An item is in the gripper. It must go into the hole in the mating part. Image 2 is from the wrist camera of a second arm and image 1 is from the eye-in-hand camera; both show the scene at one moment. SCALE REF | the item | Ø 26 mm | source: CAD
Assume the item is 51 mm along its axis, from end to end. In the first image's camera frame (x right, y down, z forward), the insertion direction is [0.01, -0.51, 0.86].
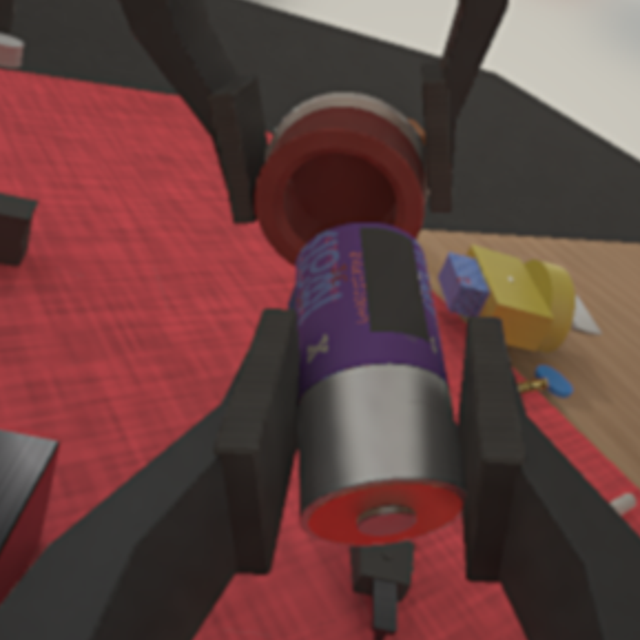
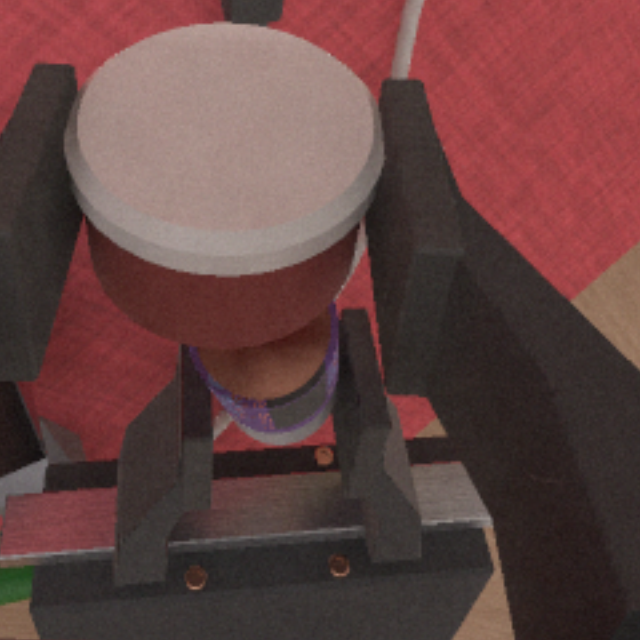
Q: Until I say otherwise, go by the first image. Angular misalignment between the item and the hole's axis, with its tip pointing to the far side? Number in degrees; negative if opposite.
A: -16.4
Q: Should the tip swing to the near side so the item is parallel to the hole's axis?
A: No
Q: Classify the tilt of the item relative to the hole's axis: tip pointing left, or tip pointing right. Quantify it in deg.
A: 11.7 deg left
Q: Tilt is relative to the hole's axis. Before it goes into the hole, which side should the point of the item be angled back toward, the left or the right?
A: It should be angled back toward the right.
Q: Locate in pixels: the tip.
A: (361, 267)
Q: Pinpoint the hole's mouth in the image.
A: (339, 210)
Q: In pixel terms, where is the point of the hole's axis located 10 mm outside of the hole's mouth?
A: (334, 230)
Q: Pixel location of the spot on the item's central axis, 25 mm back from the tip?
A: (371, 374)
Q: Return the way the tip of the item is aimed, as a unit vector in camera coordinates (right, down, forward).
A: [-0.13, -0.75, 0.65]
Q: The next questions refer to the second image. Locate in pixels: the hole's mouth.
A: (223, 228)
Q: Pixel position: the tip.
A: (262, 324)
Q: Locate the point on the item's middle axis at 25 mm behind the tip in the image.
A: (272, 355)
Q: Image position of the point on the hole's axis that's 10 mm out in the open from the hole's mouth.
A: (222, 268)
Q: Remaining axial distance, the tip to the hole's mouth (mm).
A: 25.8 mm
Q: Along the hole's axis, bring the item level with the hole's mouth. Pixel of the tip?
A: (270, 228)
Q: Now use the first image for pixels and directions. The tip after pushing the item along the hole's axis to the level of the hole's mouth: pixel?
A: (369, 210)
